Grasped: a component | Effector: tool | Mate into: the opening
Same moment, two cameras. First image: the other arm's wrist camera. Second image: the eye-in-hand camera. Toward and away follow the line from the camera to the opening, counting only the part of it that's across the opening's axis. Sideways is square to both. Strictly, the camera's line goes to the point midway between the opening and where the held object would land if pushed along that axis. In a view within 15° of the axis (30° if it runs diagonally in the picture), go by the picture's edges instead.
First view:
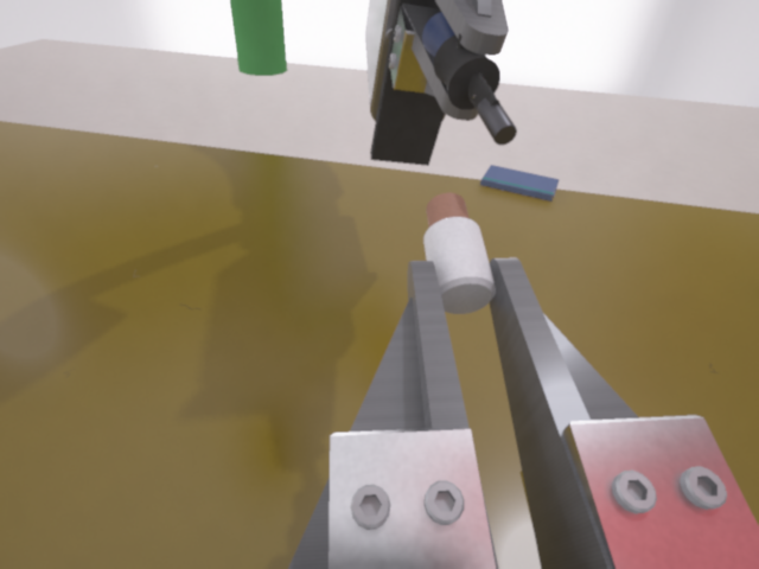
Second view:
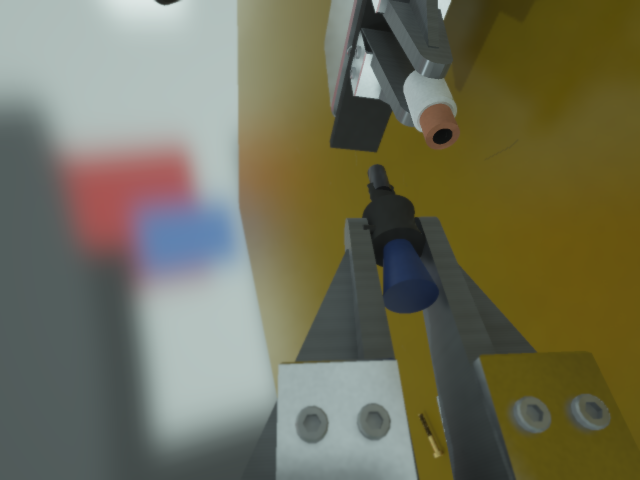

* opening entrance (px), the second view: [442, 136]
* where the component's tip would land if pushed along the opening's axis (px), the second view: [374, 161]
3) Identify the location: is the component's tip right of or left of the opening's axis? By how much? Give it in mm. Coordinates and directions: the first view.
right, 15.2 mm
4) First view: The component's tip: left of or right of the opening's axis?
right
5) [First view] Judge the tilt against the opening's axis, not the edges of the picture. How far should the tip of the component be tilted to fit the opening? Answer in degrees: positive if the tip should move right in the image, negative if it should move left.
-8.2°
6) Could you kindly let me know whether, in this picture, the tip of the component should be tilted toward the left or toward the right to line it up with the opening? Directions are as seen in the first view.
The tip should be tilted toward the left.
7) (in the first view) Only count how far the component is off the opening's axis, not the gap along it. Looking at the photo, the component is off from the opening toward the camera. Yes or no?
Yes
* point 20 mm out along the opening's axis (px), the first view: [433, 150]
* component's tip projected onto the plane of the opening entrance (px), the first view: [510, 147]
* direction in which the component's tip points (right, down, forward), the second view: [-0.04, -0.69, 0.72]
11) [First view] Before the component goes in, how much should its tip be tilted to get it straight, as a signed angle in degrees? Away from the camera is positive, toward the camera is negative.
-5.4°
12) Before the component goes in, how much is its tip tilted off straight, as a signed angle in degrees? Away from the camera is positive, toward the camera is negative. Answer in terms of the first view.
+5.4°
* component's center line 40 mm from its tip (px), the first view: [443, 35]
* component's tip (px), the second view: [376, 171]
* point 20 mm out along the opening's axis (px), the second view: [464, 194]
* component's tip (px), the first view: [505, 135]
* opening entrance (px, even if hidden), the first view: [445, 207]
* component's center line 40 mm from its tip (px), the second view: [409, 293]
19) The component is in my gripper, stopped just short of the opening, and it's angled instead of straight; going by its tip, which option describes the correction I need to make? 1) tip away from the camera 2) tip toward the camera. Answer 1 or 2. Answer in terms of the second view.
2
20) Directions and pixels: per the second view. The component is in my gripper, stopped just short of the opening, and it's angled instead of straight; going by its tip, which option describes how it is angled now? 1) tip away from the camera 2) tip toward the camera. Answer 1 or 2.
1
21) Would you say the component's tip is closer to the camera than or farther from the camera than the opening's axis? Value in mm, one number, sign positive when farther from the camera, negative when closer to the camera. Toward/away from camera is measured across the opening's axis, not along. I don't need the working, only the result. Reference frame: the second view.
0.8
